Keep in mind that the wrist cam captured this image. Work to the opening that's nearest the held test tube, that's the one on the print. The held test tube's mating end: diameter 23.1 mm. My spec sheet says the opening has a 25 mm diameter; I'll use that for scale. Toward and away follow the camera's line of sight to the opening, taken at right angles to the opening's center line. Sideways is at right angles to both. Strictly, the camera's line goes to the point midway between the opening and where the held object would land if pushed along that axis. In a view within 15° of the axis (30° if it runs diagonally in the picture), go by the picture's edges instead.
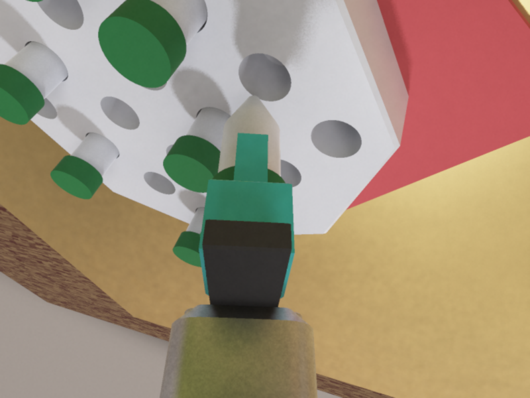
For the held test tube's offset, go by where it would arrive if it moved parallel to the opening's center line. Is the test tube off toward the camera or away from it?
away

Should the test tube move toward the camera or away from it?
toward

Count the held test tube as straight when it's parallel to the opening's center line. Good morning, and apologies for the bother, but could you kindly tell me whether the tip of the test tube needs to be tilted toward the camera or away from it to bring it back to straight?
Toward

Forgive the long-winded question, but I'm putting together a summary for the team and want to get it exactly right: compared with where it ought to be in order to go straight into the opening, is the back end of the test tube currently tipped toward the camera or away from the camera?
Toward

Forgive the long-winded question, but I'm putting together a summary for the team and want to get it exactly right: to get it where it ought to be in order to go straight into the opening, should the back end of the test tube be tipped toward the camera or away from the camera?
Away

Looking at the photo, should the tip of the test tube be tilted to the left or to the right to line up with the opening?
To the right.
